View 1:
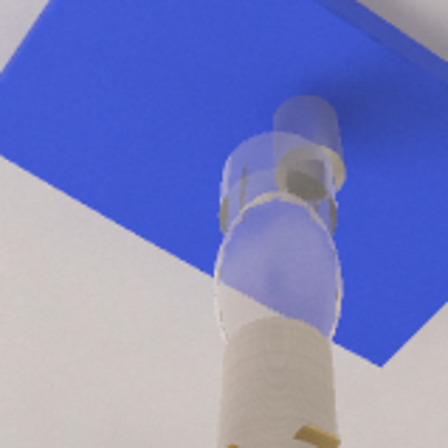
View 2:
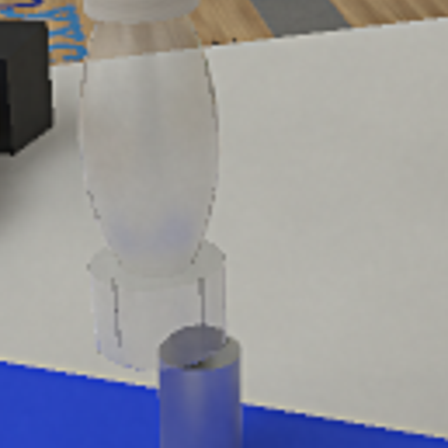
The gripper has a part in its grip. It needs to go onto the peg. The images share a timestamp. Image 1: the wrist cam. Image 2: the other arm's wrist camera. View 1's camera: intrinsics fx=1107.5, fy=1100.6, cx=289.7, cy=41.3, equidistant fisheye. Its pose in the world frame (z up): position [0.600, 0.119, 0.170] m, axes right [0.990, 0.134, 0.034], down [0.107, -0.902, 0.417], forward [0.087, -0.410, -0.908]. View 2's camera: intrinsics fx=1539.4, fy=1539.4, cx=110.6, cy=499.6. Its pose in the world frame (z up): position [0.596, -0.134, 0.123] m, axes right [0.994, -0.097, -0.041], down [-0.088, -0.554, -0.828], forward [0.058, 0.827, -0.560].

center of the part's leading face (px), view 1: [278, 179]
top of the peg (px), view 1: [310, 180]
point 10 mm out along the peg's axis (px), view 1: [314, 217]
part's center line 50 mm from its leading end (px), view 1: [277, 411]
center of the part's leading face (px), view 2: [161, 339]
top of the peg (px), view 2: [199, 338]
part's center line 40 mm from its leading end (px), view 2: [141, 15]
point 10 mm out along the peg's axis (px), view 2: [198, 265]
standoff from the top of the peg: 0.04 cm
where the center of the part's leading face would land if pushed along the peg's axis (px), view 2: [161, 342]
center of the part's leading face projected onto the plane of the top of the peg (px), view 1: [278, 178]

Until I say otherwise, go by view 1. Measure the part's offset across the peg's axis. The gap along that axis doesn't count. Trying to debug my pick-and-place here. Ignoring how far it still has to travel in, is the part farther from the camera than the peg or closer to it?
Closer

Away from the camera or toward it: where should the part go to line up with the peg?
Away from it

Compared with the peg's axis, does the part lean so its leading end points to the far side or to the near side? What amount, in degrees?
far side, 1°

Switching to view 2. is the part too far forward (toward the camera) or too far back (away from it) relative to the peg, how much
too far forward, 0.8 mm

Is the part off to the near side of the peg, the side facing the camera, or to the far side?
near
